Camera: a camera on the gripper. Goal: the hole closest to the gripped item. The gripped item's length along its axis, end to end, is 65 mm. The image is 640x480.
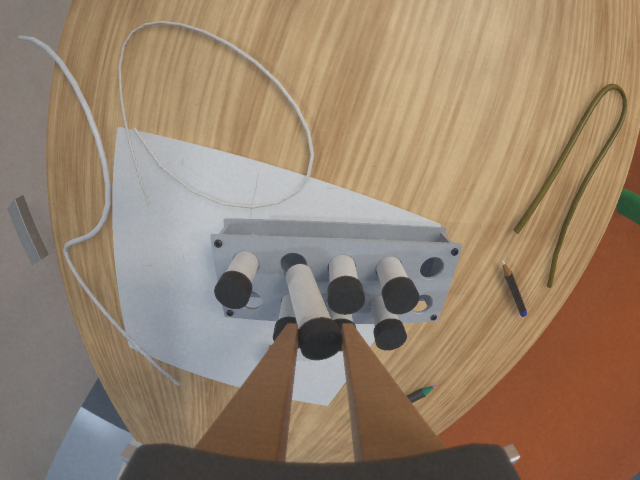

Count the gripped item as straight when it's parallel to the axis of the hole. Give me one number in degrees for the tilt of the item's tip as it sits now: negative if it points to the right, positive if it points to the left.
+13.5°
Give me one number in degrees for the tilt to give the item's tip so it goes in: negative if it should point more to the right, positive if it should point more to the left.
-13.5°
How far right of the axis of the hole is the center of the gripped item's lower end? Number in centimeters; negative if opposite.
0.46
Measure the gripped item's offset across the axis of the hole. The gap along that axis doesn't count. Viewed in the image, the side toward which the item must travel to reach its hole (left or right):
Left
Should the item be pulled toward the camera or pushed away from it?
pulled
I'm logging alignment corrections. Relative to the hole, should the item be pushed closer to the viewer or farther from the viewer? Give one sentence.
It should be pushed closer to the viewer.
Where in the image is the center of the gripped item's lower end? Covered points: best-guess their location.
(298, 274)
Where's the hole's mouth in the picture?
(293, 265)
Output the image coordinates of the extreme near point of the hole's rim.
(294, 253)
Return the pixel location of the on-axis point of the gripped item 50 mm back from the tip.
(315, 325)
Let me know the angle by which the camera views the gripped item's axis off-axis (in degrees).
34.1°
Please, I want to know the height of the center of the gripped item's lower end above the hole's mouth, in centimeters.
0.38 cm
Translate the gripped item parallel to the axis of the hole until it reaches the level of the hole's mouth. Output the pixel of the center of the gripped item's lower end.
(299, 271)
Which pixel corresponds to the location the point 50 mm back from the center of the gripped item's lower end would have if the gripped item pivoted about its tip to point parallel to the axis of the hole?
(292, 326)
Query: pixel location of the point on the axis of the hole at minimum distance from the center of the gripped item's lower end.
(292, 268)
